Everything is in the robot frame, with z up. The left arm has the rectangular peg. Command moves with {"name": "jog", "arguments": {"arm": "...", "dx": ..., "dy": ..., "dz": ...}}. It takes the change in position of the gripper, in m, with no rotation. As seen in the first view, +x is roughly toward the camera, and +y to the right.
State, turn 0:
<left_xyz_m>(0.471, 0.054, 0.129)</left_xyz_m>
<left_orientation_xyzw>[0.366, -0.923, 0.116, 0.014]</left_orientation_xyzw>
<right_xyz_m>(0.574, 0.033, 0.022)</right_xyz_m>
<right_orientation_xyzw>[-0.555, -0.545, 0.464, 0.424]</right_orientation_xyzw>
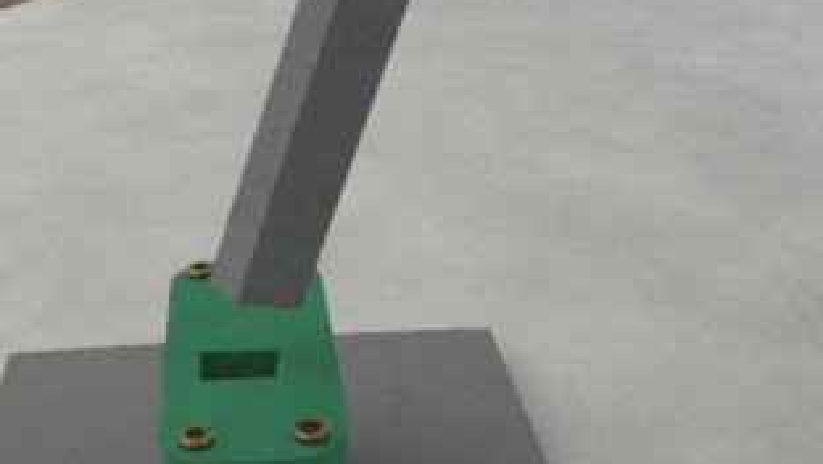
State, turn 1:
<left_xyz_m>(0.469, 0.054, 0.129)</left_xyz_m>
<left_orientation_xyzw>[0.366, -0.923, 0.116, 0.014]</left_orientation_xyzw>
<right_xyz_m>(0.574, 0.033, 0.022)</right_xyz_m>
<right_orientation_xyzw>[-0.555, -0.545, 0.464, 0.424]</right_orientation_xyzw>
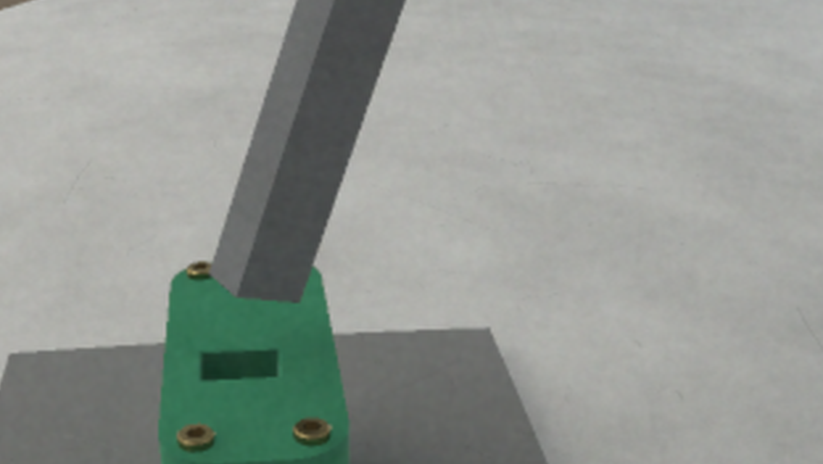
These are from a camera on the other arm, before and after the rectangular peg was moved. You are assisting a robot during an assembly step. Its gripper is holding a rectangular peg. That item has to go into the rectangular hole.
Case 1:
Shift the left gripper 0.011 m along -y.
{"name": "jog", "arguments": {"arm": "left", "dx": 0.000, "dy": -0.011, "dz": 0.000}}
